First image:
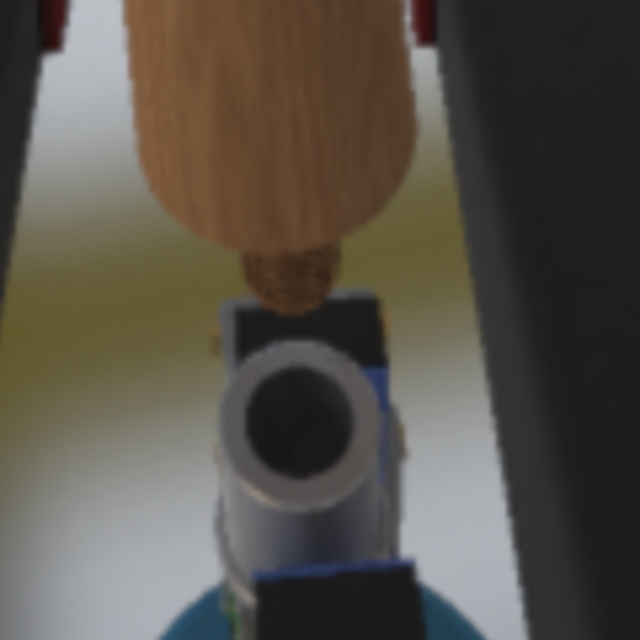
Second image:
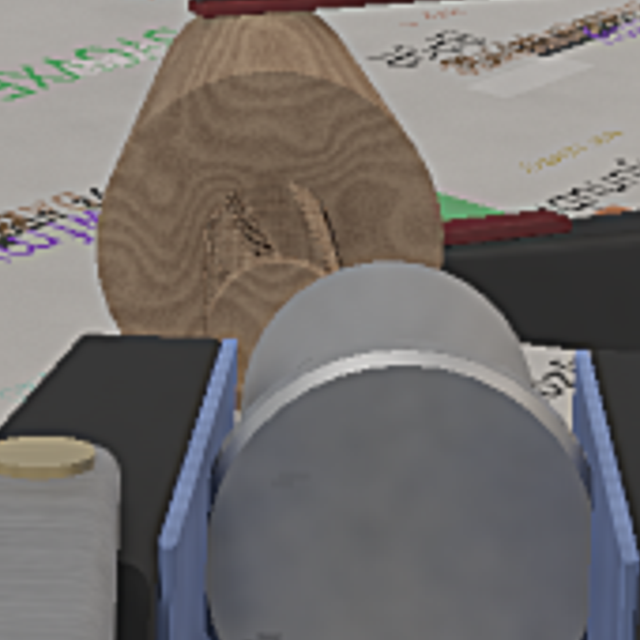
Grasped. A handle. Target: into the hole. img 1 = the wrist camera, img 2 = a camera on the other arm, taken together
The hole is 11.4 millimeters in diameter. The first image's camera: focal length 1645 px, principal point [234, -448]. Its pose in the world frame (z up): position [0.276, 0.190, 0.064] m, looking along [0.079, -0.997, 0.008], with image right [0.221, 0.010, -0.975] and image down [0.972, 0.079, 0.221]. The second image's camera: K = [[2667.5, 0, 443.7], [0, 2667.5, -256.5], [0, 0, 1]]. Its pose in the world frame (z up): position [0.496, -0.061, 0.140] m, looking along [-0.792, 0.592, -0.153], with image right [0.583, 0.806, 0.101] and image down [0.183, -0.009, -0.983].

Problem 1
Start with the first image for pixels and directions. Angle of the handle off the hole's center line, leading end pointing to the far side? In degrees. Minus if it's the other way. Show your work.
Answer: Leading end at [291, 267]
30 mm back along its center line: [271, 80]
If it were straight, that would be at [285, 91]
The difference has a component of 12.0 px to the far side
At about 9.89 px/mm, that's 12.0 / 9.89 = 1.2 mm
Its rear end leans asin(1.2 / 30) = 2° that way, so its leading end points to the near side
Final answer: -2
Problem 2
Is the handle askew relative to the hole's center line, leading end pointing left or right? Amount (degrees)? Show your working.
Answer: Leading end at [291, 267]
30 mm back along its center line: [271, 80]
If it were straight, that would be at [285, 91]
The difference has a component of 13.3 px left
At about 11.32 px/mm, that's 13.3 / 11.32 = 1.2 mm
Its rear end leans asin(1.2 / 30) = 2° that way, so its leading end points right
Final answer: Right, 2°
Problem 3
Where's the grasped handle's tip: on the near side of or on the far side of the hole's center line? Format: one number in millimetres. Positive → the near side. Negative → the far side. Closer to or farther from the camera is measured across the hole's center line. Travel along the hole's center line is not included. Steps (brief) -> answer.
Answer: The first image: leading end at [291, 267], hole at [299, 421]
The second image: leading end at [278, 331], hole at [387, 405]
Let g be the gap along the axis, d the offset away from the first image's camera, and s the offset to the right in the first image
s ≈ -0.2 mm
In the first image it looks 13.5 mm out along the axis: 0.41 g + 0.91 d = 13.5
In the second image it looks -6.6 mm across the axis (right is positive): -1.0 d - 0.06 s = -6.6
Solving: g = 18.3 mm, d = 6.6 mm
Final answer: -6.6
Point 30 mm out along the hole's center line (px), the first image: [293, 271]
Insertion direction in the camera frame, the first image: [0.04, 0.78, 0.62]
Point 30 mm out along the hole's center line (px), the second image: [377, 290]
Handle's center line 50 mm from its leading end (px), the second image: [263, 166]
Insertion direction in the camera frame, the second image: [0.05, 0.02, -1.00]
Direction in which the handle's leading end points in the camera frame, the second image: [0.09, 0.06, -0.99]
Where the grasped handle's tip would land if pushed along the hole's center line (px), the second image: [273, 406]
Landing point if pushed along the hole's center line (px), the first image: [295, 356]
